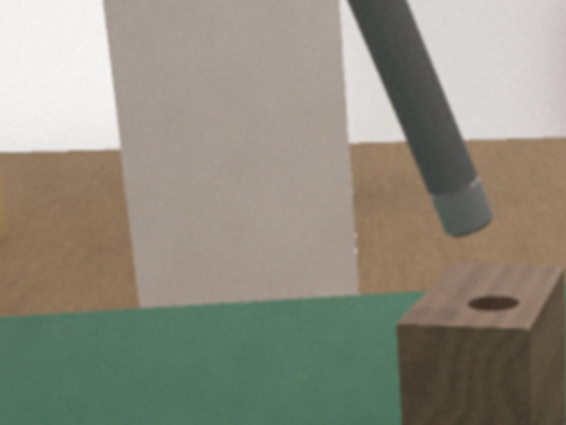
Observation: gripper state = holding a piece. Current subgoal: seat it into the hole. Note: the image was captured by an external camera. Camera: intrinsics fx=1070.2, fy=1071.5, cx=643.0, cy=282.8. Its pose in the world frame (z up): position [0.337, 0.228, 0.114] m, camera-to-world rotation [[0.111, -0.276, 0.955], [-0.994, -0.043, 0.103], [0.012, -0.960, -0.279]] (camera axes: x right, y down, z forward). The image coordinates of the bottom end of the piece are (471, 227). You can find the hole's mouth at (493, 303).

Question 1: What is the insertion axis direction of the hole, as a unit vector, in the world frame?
[0.00, 0.00, -1.00]
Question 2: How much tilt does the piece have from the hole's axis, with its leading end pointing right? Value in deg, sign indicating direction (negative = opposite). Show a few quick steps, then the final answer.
Leading end at (471, 227)
30 mm back along its center line: (415, 93)
If it were straight, that would be at (466, 82)
The difference has a component of 50.8 px left
At about 5.07 px/mm, that's 50.8 / 5.07 = 10.0 mm
Its top leans asin(10.0 / 30) = 19° that way, so its leading end points right
=> 19
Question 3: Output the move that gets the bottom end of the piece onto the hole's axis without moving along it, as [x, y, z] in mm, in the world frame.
[1.5, -3.9, 0.0]
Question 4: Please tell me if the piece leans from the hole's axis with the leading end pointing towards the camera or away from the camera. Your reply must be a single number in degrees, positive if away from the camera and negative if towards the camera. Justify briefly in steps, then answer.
If it were straight, the piece would be seen about 77° from end-on
It's seen about 73° from end-on
Its top leans 77 - 73 = 4° towards the camera, so its leading end points away from the camera
=> 4
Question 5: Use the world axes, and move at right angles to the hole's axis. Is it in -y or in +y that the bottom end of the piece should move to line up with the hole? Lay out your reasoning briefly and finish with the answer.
Move right ≈ 4.1 mm, along [0.26, -0.97, 0.00]
Move away from the camera ≈ 0.5 mm, along [0.97, 0.26, 0.00]
y: 4.1 × -0.97 + 0.5 × 0.26 = -3.8 mm
=> -y
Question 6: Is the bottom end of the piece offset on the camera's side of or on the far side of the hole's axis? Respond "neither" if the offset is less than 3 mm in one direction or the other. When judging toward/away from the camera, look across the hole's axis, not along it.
neither
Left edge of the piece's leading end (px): (451, 234)
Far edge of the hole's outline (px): (492, 295)
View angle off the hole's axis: 73°
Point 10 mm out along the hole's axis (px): (492, 258)
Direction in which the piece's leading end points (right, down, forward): [0.31, 0.87, 0.39]
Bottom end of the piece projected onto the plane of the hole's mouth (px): (473, 304)
